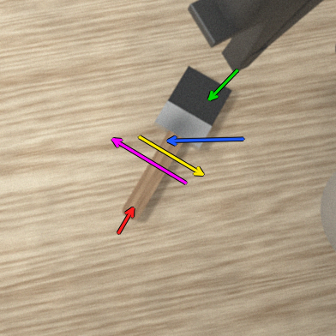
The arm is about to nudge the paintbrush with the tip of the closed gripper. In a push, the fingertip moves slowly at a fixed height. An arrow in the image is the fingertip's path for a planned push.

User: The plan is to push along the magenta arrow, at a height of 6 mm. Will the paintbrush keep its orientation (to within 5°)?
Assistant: No
